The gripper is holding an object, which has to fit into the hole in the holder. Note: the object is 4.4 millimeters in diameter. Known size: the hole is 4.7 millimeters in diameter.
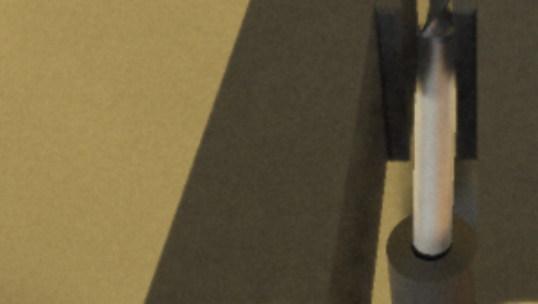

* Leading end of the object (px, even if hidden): (432, 242)
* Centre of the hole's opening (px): (431, 244)
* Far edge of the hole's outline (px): (430, 228)
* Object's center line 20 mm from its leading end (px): (435, 106)
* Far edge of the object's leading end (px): (431, 231)
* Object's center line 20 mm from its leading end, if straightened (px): (424, 111)
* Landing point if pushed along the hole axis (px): (432, 244)
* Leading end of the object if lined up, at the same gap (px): (431, 242)
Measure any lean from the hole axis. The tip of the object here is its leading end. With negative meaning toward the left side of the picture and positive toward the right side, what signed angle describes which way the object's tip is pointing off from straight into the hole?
-4°
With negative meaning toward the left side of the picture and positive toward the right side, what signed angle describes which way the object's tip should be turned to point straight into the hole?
+4°
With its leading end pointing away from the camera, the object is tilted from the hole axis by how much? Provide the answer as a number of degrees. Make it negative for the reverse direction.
-2
